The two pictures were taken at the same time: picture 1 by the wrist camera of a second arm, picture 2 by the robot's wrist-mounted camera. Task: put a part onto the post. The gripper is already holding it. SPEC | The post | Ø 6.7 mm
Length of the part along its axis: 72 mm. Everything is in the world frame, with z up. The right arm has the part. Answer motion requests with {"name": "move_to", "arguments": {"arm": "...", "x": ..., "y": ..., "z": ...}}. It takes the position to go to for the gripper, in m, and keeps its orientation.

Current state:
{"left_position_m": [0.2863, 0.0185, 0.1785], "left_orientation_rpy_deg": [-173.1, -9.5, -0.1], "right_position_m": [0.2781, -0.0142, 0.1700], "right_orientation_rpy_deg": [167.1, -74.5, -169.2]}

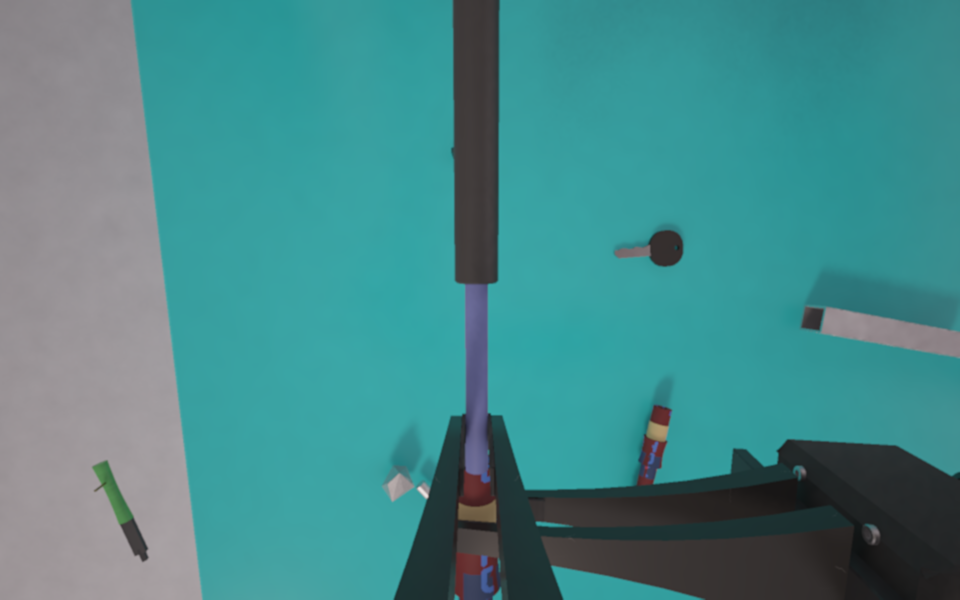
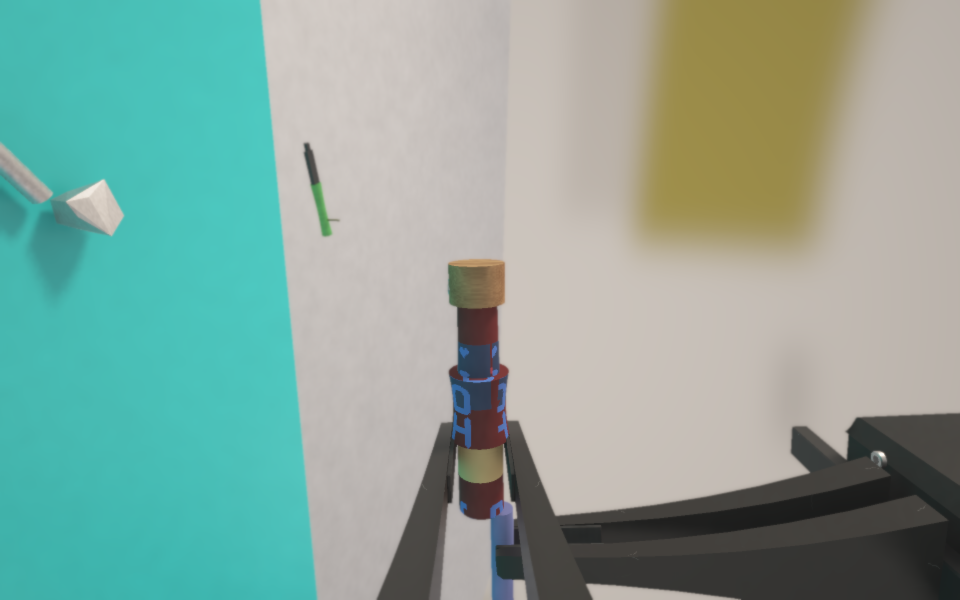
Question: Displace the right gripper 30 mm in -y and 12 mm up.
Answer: {"name": "move_to", "arguments": {"arm": "right", "x": 0.2781, "y": -0.0442, "z": 0.1820}}
